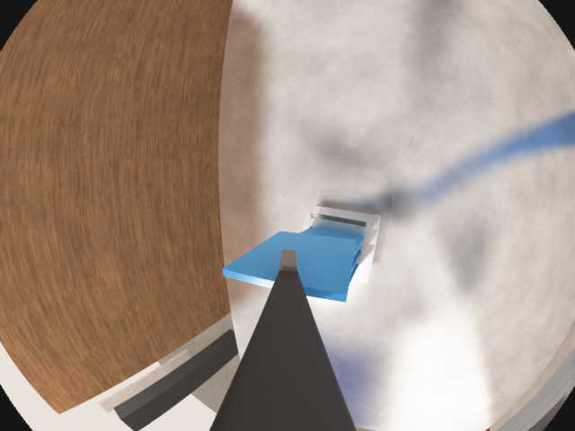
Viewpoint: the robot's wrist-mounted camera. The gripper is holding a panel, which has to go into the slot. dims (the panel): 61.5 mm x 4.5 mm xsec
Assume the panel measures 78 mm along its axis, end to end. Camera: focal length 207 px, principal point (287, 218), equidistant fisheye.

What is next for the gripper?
Swing the panel's rear end 8 degrees left, pivoting on its leading end. Turn it 3 degrees clockwise, as seen from its rear end. Move the panel 0.11 cm left and 0.20 cm up in the image. Then guide it straight in.
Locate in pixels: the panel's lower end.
(316, 237)
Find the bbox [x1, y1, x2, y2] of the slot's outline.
[310, 212, 366, 227]
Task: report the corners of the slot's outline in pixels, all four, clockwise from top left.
(311, 212), (366, 222), (365, 227), (310, 217)
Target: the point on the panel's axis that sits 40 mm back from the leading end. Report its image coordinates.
(302, 256)
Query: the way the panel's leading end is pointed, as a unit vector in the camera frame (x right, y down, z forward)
[0.35, -0.19, 0.92]
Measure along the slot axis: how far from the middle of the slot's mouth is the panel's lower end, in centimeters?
Unclear from this far: roughly 5.80 to 8.20 cm. A closer look would settle it.
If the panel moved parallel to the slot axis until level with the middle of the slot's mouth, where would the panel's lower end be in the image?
(338, 221)
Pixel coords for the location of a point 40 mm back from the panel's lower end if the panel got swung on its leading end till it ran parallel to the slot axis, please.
(293, 254)
